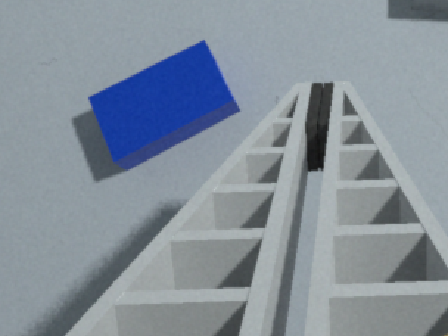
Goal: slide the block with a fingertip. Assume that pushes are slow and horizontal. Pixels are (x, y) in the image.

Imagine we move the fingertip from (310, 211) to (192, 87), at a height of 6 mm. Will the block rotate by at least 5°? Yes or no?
Yes
